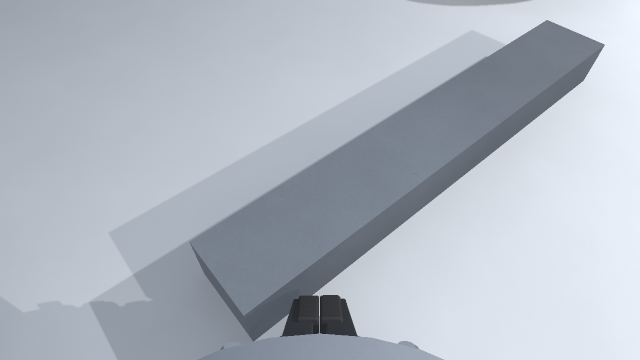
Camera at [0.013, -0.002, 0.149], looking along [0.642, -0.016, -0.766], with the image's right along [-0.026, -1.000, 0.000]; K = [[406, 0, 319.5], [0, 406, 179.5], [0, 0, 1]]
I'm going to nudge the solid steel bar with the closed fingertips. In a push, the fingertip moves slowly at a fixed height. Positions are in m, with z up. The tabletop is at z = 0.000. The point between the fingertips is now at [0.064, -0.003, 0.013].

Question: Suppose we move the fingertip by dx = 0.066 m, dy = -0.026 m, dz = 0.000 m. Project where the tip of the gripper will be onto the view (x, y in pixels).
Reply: [374, 171]

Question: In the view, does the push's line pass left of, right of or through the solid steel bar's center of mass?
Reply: Left of it

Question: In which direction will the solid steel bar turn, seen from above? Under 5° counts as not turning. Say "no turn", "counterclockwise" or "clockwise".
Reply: clockwise
